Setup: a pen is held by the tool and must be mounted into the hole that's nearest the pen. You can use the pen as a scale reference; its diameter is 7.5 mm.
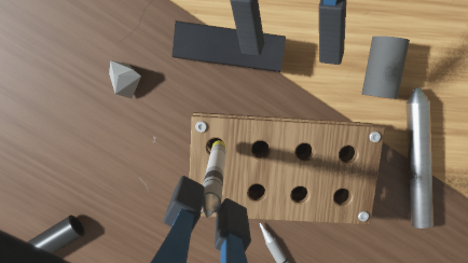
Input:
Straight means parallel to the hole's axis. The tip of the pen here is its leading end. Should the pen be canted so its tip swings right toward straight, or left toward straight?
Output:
Left
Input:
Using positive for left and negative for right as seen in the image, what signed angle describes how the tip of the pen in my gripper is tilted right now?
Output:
-2.2°
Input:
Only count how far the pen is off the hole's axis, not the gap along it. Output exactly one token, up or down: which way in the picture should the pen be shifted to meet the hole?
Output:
down
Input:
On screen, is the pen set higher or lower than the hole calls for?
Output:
higher
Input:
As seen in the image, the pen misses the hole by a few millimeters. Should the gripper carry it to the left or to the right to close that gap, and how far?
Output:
To the left, 1.7 mm
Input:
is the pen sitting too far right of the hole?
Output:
yes
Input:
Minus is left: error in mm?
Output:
1.7 mm
